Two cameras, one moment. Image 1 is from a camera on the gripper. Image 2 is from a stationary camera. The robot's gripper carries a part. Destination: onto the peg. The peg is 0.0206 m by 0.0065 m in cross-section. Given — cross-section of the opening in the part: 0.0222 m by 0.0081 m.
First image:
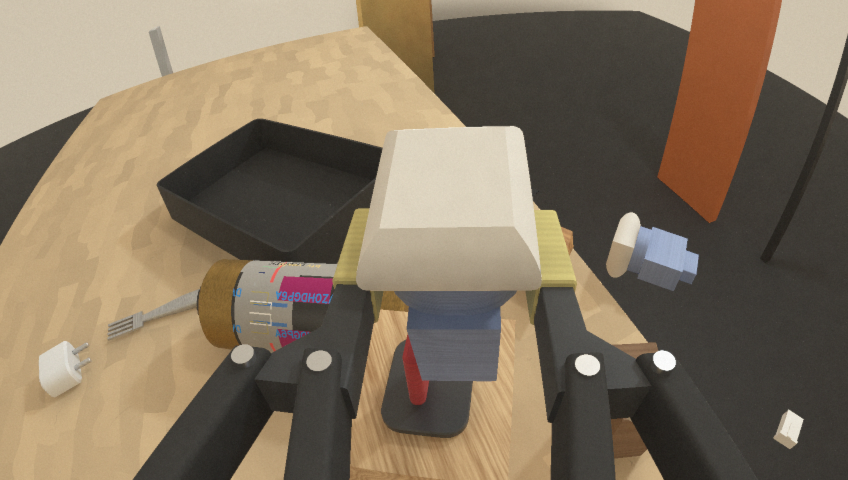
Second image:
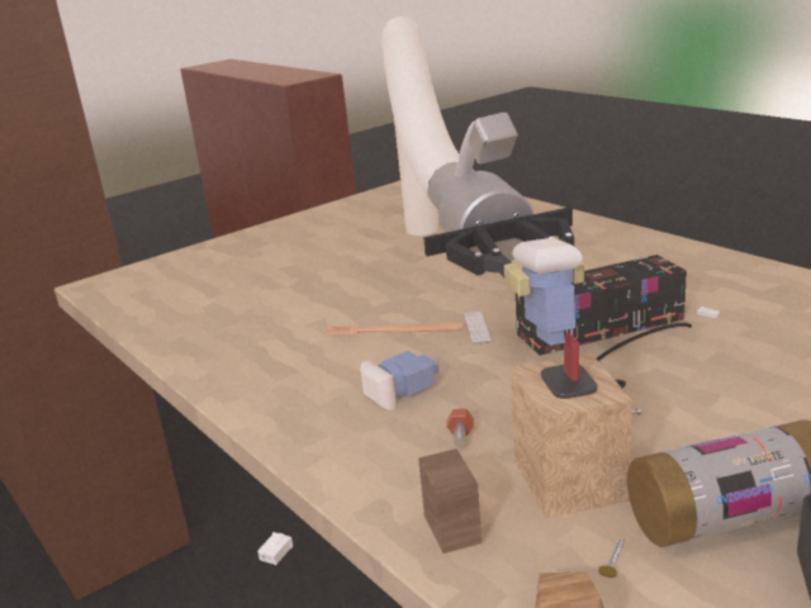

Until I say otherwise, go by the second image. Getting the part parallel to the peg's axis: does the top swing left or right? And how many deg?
Right, 1°
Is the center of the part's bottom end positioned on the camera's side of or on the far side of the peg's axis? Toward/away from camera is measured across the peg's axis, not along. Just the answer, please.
Camera's side
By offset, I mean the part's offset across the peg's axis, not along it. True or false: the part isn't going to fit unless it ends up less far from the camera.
False
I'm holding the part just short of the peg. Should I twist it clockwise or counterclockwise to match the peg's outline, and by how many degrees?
Clockwise, 4 degrees.
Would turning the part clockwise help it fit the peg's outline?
Yes.
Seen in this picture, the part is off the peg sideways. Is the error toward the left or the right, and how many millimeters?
Toward the left, 15.5 mm
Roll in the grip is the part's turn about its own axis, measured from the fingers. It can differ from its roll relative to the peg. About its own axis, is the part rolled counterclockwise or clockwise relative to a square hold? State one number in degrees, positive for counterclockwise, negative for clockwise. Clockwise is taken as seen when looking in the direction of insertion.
-1
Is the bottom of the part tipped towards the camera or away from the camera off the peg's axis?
Towards
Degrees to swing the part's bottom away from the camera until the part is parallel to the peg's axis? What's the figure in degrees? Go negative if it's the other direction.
9
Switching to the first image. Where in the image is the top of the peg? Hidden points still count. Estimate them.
[414, 337]
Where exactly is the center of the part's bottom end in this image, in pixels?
[462, 336]
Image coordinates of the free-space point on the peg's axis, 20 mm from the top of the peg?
[410, 300]
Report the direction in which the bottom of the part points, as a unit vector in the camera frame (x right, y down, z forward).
[0.11, 0.64, 0.76]
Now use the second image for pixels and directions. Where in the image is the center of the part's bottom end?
[550, 339]
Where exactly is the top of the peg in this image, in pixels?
[571, 338]
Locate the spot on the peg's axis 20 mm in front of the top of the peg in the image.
[571, 314]
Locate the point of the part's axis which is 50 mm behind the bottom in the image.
[547, 275]
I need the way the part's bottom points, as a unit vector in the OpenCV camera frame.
[0.09, 0.96, 0.27]
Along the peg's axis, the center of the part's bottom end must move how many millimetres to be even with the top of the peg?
2.3 mm
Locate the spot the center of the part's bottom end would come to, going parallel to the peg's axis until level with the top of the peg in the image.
[550, 341]
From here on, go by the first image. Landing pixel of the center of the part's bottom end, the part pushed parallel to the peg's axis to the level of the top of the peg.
[462, 340]
